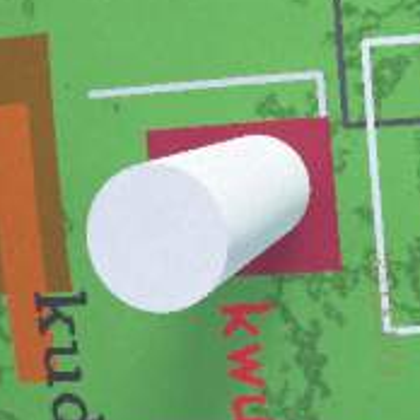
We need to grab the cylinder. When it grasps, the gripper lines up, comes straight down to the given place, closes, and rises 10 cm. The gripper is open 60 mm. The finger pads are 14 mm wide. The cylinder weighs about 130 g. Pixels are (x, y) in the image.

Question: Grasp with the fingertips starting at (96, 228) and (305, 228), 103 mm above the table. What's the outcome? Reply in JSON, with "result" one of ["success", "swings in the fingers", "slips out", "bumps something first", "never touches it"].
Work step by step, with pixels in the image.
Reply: Way in: clear.
The fingers overlap it by 15 mm from their tips.
Width at the pads: 40 mm
Once gripped, the pads press on it head-on.
Weight: about 130 g
Center of mass: (215, 209), 1 mm horizontally from the middle of where it's gripped
The pads can hold that.
Answer: {"result": "success"}
